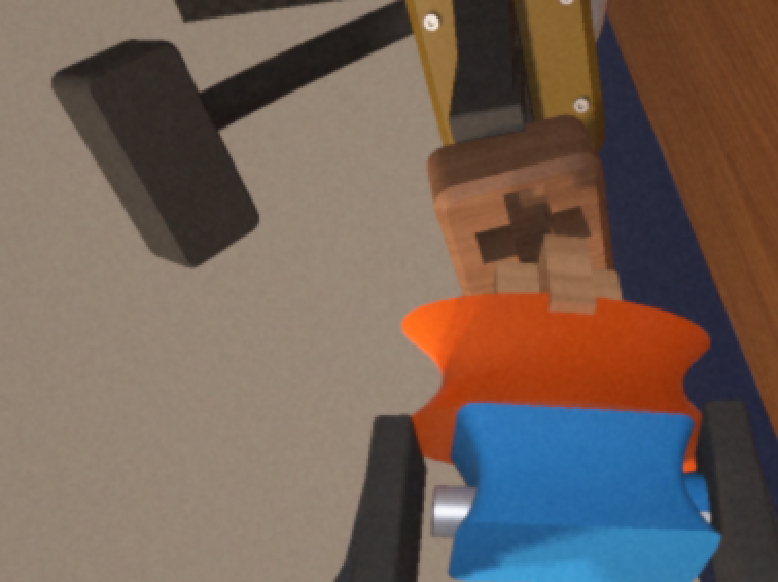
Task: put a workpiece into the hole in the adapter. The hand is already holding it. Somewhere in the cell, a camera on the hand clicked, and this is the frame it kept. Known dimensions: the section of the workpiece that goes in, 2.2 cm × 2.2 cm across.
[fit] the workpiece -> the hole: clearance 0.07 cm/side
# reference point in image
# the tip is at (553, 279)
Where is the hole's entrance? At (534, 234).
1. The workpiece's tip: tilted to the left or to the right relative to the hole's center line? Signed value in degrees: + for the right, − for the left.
8
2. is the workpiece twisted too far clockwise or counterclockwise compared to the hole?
clockwise
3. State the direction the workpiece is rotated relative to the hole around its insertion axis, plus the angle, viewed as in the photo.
clockwise, 19°
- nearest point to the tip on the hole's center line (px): (555, 300)
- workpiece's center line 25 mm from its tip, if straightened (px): (586, 382)
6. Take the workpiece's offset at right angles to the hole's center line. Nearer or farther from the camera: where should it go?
farther
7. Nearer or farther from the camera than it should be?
nearer
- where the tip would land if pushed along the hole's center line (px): (532, 213)
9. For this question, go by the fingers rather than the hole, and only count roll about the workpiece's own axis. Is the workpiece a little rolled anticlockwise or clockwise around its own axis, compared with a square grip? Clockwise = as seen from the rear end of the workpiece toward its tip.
clockwise
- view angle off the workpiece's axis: 43°
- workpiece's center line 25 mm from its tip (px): (564, 385)
